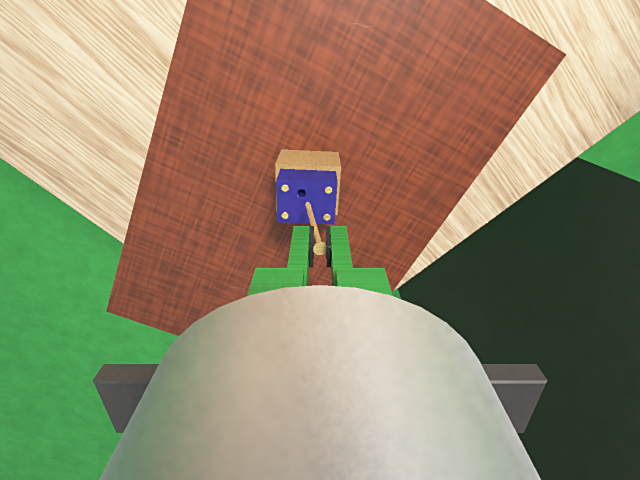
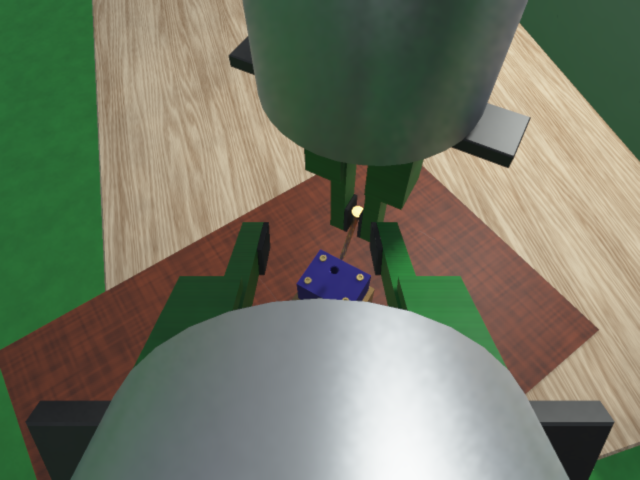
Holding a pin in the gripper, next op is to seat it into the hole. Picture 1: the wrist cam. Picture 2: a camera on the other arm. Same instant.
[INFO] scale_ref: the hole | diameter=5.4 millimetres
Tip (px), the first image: [307, 201]
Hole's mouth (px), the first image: [301, 193]
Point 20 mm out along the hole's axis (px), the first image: [300, 205]
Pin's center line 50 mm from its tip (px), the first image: [317, 239]
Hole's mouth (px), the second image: [334, 270]
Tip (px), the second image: [340, 260]
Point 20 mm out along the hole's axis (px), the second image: [334, 255]
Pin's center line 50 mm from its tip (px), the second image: [355, 220]
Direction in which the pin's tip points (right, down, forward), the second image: [-0.11, 0.46, 0.88]
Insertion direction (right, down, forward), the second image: [0.01, 0.52, 0.86]
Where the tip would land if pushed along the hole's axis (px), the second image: [340, 271]
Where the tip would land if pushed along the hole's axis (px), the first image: [307, 192]

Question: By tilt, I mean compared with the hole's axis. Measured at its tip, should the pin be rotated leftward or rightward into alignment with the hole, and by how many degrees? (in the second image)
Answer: Rightward, 7.2°

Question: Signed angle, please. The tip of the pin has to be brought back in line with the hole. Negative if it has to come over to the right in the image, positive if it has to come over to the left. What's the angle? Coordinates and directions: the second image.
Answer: -7.2°

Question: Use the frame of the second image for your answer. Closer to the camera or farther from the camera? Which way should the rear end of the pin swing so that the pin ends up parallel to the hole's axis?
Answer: Farther

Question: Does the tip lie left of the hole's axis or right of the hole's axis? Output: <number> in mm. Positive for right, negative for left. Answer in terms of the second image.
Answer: +4

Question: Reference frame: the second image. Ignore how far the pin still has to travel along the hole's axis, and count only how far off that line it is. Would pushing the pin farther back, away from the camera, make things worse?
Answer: No

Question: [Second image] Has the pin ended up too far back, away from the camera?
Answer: No

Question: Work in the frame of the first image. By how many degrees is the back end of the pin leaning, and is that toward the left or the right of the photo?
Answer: 7.7°, toward the right.

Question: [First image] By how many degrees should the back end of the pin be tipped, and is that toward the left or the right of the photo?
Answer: 7.7°, toward the left.

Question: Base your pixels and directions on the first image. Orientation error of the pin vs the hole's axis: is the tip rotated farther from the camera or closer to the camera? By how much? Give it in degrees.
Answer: Farther, 1.3°
